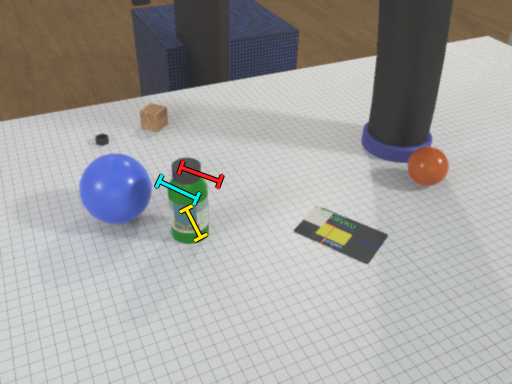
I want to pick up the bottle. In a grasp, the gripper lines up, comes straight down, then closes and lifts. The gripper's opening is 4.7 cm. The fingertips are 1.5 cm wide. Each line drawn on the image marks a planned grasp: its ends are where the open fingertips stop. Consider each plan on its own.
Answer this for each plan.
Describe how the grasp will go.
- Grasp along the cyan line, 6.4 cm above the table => It slips out of the fingers as they lift.
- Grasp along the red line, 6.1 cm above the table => It slips out as the fingers close.
